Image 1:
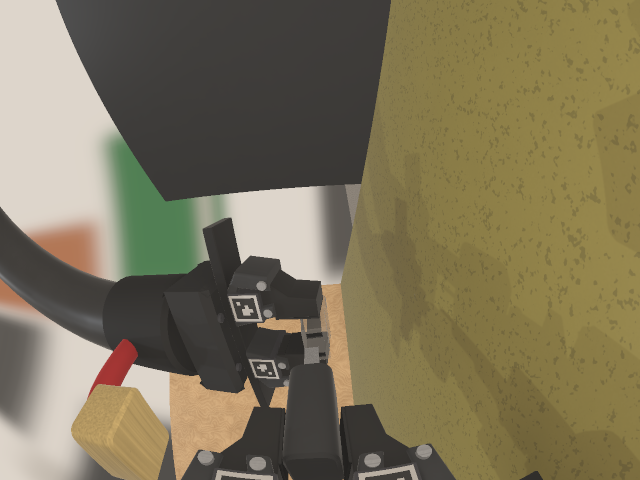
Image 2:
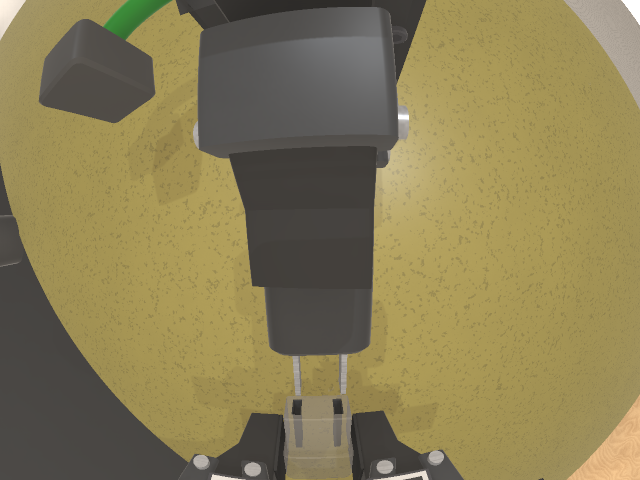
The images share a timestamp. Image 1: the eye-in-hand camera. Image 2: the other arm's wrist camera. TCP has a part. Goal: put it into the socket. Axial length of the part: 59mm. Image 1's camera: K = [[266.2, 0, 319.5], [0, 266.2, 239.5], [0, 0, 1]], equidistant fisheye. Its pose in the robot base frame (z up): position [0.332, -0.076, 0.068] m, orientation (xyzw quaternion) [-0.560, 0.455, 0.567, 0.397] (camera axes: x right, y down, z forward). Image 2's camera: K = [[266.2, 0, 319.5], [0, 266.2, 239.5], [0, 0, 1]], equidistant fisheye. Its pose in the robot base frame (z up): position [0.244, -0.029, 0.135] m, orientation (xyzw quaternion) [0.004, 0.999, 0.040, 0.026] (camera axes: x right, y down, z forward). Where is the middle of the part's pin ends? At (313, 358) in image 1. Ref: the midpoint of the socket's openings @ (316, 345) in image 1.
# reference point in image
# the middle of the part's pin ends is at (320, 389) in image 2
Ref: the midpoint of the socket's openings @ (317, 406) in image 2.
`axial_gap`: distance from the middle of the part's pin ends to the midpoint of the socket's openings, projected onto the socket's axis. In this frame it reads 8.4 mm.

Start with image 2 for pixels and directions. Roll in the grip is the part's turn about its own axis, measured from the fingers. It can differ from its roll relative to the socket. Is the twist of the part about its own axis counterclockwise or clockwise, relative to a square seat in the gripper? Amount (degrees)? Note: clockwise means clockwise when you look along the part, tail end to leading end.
Counterclockwise, 8°

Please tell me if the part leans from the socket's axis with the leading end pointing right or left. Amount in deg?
0°

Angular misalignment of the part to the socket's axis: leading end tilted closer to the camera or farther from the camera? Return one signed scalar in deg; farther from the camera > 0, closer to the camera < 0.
1

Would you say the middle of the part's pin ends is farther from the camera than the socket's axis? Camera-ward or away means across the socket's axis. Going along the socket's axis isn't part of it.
No

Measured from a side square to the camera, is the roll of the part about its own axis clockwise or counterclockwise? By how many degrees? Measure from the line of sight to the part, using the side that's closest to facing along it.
Counterclockwise, 1°

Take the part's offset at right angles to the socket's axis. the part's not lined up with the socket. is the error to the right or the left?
to the right

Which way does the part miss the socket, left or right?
right

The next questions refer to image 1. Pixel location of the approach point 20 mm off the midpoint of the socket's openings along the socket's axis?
(317, 373)

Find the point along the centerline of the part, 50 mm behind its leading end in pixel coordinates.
(314, 451)

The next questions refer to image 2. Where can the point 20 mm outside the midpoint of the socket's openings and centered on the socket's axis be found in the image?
(316, 354)

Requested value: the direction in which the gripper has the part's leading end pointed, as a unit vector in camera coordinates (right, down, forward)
[0.02, 0.99, 0.12]

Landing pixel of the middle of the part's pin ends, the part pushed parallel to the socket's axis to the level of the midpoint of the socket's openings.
(320, 409)

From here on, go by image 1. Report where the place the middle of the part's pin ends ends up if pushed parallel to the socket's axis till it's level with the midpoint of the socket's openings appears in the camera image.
(313, 347)
